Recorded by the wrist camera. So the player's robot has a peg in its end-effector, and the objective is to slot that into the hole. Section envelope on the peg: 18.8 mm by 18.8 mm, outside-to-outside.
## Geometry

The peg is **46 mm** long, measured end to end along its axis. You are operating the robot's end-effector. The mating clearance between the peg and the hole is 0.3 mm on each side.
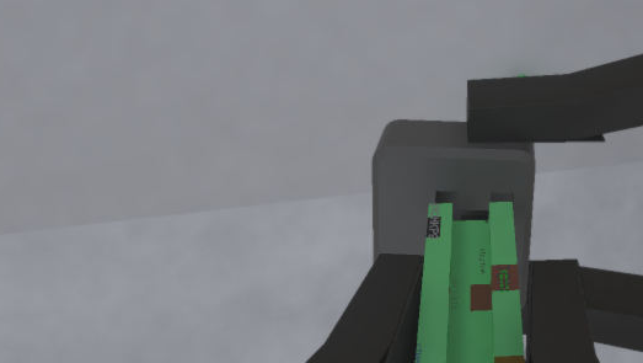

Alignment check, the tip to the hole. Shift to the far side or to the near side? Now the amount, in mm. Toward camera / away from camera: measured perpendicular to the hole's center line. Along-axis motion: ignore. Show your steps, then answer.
Tip at (470, 231), hole at (473, 225)
Gap along the axis ≈ 10.8 mm
Pushed straight in, it lands at (473, 204)
Its miss has a component of 20.6 px to the near side
Scale that way ≈ 3.43 px/mm
Offset = 20.6 / 3.43 = 6.0 mm
=> far side, 6.0 mm
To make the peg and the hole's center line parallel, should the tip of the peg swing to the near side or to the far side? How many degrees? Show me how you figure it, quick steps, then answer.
Tip at (470, 231)
30 mm back along its center line: (470, 345)
If it were straight, that would be at (460, 329)
The difference has a component of 17.2 px to the far side
At about 4.23 px/mm, that's 17.2 / 4.23 = 4.1 mm
Its back end leans asin(4.1 / 30) = 8° that way, so its tip points to the near side
=> far side, 8 deg
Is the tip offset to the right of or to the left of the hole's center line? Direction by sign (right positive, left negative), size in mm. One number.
-0.6
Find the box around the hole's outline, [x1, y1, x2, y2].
[434, 191, 513, 258]
